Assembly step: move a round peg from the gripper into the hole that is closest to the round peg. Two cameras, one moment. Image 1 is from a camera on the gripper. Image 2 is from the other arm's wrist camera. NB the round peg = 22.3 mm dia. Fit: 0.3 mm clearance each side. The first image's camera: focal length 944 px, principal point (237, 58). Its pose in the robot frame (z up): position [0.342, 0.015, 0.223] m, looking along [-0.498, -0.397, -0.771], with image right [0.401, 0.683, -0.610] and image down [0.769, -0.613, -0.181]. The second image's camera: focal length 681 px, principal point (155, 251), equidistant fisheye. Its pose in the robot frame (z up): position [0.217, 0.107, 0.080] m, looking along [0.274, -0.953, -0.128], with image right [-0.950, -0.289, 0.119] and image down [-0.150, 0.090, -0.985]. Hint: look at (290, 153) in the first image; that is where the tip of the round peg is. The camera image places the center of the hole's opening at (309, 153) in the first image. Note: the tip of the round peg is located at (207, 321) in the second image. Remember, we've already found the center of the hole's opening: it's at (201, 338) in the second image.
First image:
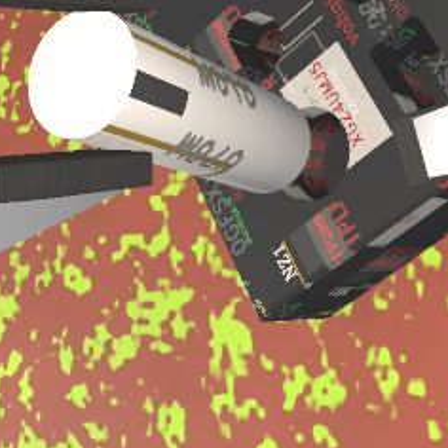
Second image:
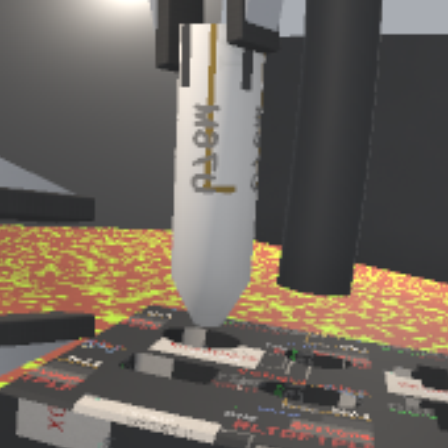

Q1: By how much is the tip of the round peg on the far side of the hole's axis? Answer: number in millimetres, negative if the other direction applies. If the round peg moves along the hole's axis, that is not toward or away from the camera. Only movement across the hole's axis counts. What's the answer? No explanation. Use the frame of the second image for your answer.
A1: 1.9
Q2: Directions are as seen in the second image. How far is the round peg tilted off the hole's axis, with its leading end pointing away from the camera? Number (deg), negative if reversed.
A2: 9
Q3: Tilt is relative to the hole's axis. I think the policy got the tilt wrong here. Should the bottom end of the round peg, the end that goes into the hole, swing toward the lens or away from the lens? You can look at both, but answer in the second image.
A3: toward
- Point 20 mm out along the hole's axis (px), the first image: (260, 144)
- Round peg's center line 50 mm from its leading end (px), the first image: (181, 111)
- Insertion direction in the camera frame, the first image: [0.61, 0.18, 0.77]
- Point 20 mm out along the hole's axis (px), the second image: (211, 269)
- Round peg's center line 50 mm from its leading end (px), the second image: (217, 146)
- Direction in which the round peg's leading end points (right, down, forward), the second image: [-0.03, 0.96, 0.27]
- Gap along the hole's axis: 4.7 mm
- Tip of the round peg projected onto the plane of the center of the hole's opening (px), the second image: (205, 337)
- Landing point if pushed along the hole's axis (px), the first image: (301, 155)
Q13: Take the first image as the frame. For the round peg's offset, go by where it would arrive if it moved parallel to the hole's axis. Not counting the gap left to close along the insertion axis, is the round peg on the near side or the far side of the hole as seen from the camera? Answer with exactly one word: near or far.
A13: far
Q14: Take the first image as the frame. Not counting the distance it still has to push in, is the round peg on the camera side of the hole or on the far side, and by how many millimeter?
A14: On the far side, 2.0 mm.
